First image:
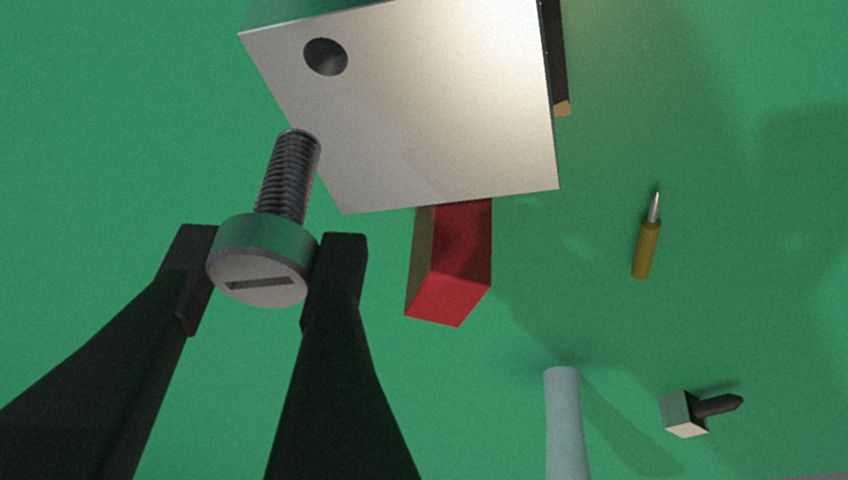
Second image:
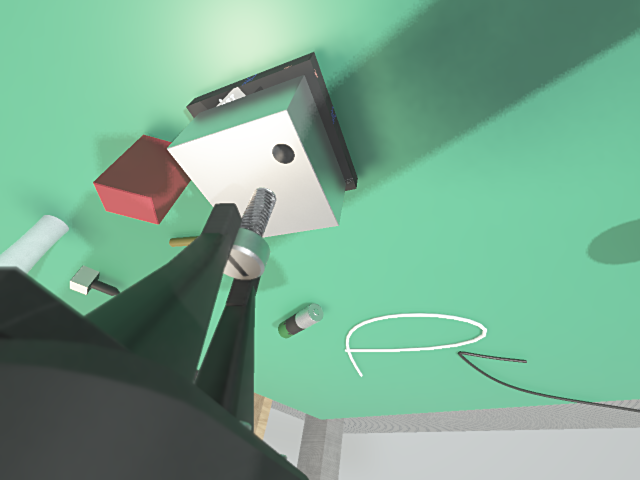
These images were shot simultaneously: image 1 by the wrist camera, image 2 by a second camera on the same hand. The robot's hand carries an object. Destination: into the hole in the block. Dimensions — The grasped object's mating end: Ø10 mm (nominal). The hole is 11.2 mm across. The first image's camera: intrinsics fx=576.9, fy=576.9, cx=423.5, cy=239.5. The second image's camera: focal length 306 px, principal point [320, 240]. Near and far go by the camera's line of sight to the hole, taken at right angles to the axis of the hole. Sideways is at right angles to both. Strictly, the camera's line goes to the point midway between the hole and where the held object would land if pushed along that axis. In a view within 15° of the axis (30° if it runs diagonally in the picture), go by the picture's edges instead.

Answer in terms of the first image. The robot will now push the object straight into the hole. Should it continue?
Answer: Yes. It's lined up and straight, so push it straight in.
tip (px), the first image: [299, 144]
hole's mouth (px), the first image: [325, 57]
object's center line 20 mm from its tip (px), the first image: [278, 216]
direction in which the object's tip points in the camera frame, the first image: [0.07, -0.79, 0.61]
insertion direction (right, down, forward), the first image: [0.08, -0.79, 0.61]
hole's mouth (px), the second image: [283, 153]
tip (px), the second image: [265, 196]
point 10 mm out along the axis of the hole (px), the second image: [278, 165]
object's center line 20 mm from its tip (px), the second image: [250, 231]
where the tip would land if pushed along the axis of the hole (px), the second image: [283, 154]
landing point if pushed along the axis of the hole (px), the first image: [326, 57]
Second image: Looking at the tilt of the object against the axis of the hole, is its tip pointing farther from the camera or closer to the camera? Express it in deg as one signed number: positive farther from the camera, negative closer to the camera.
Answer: -0.4
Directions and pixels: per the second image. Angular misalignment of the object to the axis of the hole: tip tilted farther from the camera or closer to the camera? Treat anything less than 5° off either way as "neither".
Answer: neither
